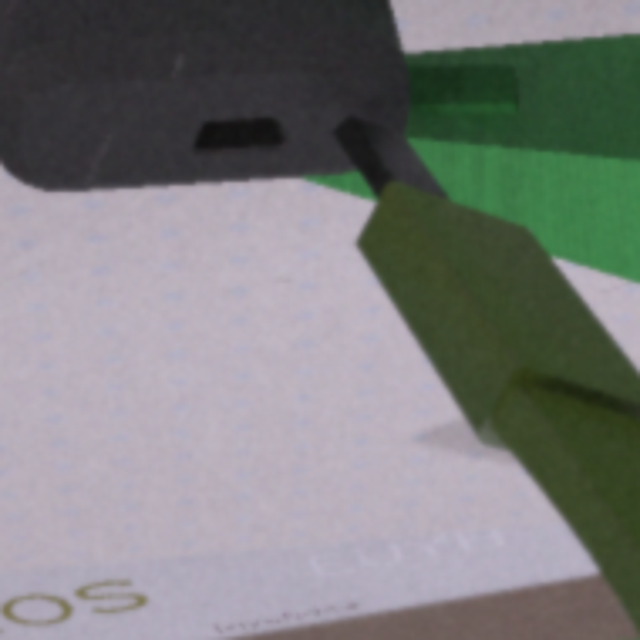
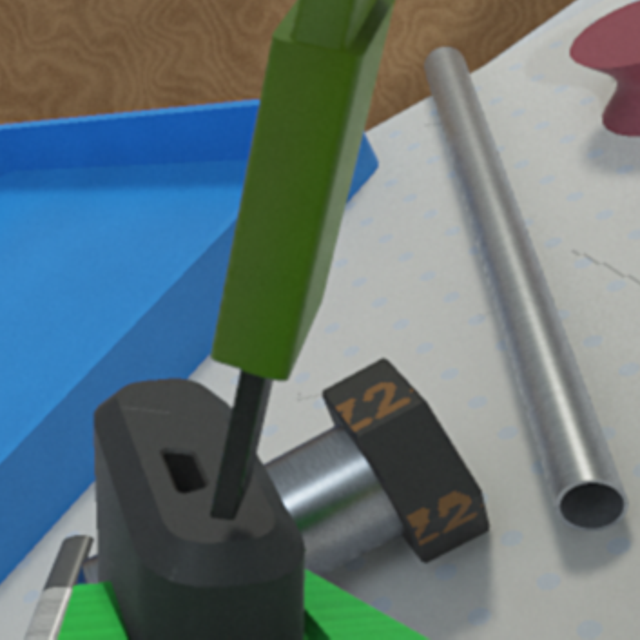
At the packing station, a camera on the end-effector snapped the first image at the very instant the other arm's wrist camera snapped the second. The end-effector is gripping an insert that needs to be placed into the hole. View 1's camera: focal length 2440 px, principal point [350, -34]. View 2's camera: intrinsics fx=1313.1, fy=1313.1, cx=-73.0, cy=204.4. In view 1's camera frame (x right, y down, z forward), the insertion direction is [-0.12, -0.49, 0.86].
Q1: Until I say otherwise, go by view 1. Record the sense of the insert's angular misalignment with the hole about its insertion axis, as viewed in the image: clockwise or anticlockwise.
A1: clockwise
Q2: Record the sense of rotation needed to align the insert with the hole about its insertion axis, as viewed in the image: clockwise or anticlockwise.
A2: anticlockwise
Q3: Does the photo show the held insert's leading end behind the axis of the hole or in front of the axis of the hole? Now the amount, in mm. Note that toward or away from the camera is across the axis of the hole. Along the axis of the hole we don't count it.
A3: In front, 0.1 mm
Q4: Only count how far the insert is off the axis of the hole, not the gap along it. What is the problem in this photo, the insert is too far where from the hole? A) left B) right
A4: B
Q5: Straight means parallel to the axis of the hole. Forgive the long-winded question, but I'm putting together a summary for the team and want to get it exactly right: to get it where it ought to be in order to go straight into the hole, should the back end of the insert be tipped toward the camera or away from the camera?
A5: Away
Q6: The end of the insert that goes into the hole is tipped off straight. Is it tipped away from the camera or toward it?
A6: away
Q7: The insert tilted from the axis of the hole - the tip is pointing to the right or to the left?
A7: Left
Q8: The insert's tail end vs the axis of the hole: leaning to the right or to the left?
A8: Right
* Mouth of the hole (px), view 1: [240, 135]
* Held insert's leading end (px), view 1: [370, 134]
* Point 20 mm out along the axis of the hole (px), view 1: [264, 304]
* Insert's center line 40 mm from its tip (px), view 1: [585, 438]
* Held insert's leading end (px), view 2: [231, 498]
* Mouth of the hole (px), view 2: [184, 469]
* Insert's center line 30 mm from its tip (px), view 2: [308, 145]
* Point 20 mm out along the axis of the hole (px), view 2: [183, 244]
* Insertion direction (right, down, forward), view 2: [0.07, 0.94, 0.34]
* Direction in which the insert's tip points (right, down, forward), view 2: [-0.05, 0.86, 0.51]
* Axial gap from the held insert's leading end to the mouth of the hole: 2.9 mm
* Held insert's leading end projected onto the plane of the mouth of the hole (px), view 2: [230, 531]
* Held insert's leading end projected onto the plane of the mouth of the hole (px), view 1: [365, 111]
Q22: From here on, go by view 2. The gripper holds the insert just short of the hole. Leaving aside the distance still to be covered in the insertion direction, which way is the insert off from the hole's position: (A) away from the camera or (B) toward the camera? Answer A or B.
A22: B
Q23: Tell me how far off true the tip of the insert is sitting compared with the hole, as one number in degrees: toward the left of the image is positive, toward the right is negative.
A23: 9°
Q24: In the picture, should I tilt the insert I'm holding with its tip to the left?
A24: No
